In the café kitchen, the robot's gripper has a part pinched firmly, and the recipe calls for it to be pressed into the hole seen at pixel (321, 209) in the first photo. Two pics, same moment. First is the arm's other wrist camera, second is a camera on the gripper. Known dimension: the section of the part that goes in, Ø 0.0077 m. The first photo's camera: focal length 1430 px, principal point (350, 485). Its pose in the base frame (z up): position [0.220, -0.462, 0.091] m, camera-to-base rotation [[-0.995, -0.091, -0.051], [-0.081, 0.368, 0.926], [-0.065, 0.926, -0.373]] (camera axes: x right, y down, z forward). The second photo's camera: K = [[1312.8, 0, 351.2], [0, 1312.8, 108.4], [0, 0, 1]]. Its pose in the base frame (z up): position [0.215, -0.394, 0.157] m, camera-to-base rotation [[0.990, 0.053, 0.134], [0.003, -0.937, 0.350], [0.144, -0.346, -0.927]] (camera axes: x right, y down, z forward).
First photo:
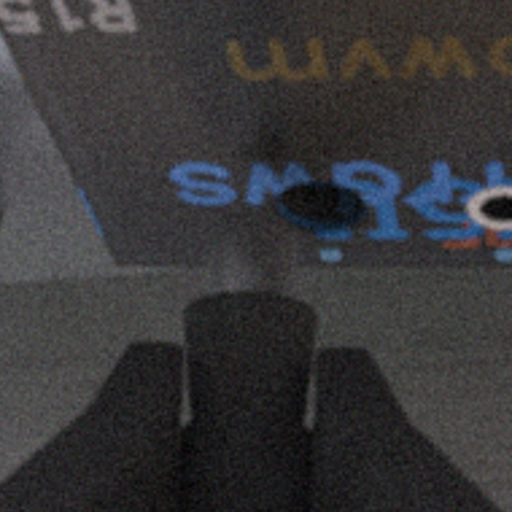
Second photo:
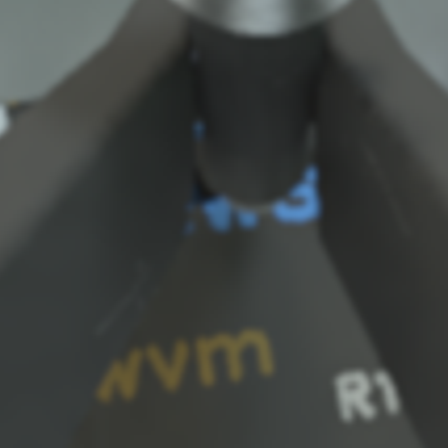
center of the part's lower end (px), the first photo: (253, 225)
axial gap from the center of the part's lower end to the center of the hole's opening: 4 mm
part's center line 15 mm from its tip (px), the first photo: (248, 386)
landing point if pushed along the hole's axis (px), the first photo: (257, 184)
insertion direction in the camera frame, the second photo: [-0.14, 0.35, 0.93]
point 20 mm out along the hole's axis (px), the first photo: (304, 407)
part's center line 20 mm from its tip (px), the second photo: (256, 101)
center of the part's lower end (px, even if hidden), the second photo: (254, 186)
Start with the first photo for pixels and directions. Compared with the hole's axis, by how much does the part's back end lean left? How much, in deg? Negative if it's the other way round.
-4
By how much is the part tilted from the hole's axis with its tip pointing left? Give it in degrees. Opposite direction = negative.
4
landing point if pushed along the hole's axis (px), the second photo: (251, 198)
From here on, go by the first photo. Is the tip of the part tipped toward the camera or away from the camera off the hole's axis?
toward
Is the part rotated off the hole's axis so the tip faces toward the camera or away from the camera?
toward
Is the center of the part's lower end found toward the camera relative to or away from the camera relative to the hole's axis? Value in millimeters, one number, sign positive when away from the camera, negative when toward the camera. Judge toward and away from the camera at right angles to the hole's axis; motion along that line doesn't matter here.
-3
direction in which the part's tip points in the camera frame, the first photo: [0.01, -0.96, 0.27]
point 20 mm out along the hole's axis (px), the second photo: (205, 105)
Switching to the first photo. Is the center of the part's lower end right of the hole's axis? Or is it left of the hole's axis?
left
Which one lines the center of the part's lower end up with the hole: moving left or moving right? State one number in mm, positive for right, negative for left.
6
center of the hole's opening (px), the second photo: (198, 168)
